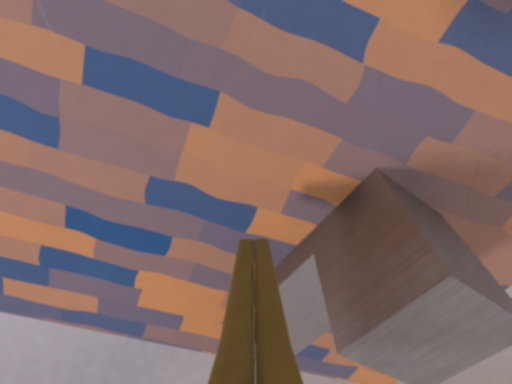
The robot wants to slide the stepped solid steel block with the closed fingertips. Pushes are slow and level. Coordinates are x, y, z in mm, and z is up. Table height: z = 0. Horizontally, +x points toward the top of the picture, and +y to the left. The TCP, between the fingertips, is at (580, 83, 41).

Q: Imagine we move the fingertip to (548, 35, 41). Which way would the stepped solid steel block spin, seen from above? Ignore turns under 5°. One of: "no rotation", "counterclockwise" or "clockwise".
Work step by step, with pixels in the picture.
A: The push goes from (253, 246) to (361, 300).
In the picture, it goes mostly right.
The center of mass is at (362, 283). Projected to the push's height, it's at (372, 308).
The push's line passes through the center of mass.
Pushing right, through the center of mass, slides it with almost no turn.
Answer: no rotation

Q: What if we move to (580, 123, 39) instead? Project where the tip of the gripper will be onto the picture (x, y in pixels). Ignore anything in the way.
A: (152, 244)

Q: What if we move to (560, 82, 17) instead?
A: (256, 245)

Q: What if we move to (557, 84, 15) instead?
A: (251, 246)
